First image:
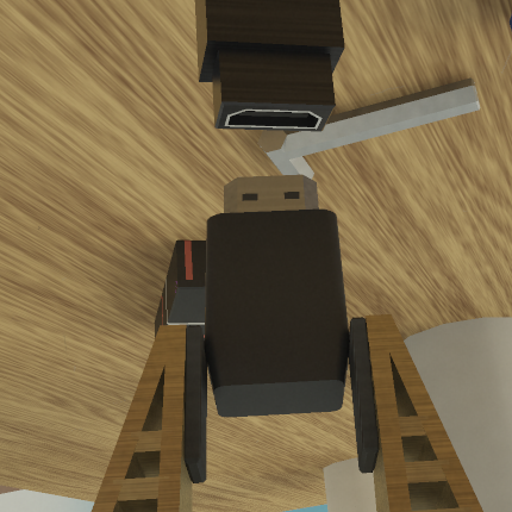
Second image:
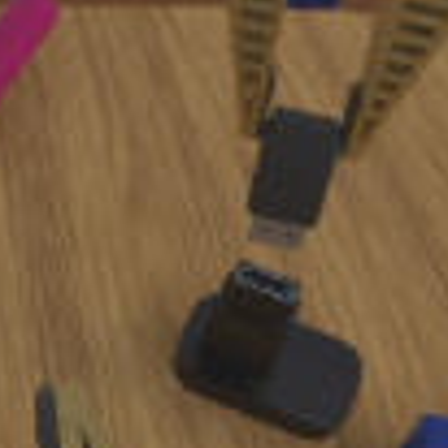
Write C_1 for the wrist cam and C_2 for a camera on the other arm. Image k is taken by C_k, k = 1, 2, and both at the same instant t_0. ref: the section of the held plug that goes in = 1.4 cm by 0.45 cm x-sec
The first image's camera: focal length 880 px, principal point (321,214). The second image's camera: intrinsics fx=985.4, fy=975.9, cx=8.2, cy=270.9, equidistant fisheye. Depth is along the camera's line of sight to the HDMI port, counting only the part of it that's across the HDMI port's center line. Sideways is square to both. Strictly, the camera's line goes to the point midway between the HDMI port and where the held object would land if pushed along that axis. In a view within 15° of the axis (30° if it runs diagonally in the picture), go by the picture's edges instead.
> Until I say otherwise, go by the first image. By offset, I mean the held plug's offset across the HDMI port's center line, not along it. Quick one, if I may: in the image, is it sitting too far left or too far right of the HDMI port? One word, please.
left

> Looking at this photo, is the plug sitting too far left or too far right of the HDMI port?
It's sitting too far left.

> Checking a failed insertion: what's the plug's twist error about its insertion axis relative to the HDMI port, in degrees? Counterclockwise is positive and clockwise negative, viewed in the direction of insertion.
11°

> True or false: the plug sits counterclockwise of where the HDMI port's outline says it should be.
True.

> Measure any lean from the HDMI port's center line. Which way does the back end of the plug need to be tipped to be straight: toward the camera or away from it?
The back end needs to be tipped away from the camera.

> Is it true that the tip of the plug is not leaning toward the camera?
Yes

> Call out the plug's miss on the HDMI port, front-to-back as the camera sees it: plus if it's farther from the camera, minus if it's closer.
-3.4 mm

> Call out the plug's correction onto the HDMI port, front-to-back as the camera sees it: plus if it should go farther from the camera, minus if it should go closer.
+3.4 mm
